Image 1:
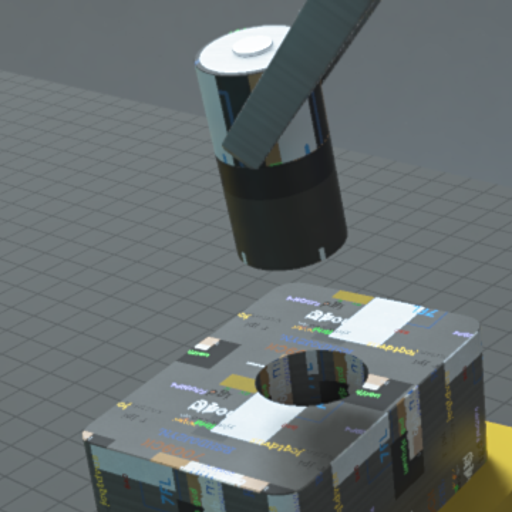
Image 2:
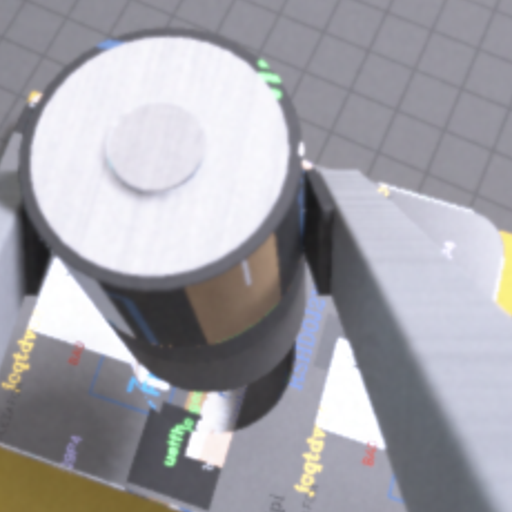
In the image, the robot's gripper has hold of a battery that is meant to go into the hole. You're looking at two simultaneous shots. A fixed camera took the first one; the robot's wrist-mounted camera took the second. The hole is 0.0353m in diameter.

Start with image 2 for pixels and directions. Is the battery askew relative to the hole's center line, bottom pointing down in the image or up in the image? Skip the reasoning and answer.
down

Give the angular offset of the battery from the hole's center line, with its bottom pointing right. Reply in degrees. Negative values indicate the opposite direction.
+5

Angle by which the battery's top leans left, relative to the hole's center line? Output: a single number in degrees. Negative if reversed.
+5

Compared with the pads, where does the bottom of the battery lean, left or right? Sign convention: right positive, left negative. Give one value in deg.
+7

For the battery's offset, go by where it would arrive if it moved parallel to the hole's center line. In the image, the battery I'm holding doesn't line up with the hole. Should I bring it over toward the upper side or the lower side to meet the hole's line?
lower

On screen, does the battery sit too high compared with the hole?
Yes
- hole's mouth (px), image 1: [311, 377]
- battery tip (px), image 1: [292, 242]
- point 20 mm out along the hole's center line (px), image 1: [305, 319]
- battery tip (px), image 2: [208, 294]
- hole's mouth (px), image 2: [213, 347]
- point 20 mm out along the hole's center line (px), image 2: [213, 329]
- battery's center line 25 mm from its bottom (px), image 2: [192, 248]
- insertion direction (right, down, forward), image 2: [0.03, 0.40, 0.92]
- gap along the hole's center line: 45.8 mm
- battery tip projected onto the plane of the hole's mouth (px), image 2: [208, 342]
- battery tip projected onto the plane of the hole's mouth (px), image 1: [307, 378]
